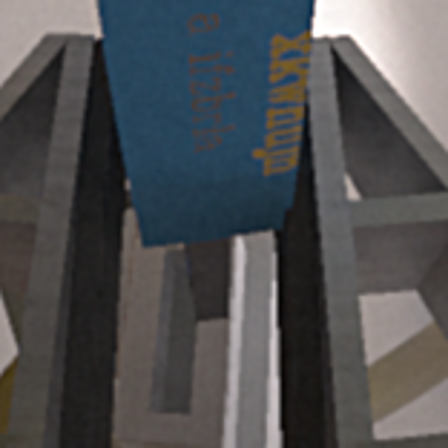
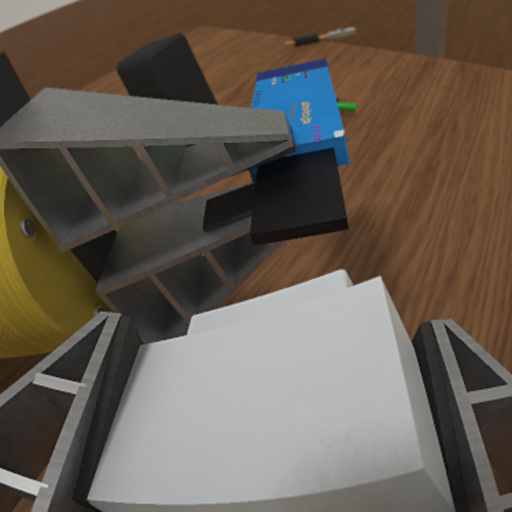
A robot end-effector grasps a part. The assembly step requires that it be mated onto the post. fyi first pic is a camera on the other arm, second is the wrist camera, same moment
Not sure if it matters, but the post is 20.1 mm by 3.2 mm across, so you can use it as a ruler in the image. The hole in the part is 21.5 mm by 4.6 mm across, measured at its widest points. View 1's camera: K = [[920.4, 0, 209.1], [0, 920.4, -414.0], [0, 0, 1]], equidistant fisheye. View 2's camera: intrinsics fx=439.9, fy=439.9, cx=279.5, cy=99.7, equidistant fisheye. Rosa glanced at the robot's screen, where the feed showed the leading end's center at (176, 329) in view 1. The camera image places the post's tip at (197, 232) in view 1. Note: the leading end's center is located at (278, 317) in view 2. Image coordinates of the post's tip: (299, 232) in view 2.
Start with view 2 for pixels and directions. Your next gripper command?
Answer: Tilt the part's rear end 6° to the far side, pivoting on its leading end. Turn it 13° clockwise, as seen from its rear end. Shift the part 3.9 mm right and 4.4 mm to the near side. Then guide it straight on.

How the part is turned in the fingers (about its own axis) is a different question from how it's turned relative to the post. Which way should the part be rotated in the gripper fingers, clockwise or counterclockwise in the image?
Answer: Clockwise

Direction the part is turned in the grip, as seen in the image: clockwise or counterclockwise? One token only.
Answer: counterclockwise
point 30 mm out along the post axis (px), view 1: (203, 316)
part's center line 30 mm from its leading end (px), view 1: (208, 380)
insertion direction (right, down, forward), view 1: [-0.01, -0.89, -0.45]
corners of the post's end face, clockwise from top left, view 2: (249, 234), (346, 217), (349, 229), (253, 245)
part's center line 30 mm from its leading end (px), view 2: (269, 468)
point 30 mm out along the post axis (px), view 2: (302, 354)
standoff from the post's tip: 19.0 mm
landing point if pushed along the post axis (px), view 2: (280, 248)
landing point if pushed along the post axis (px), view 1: (168, 277)
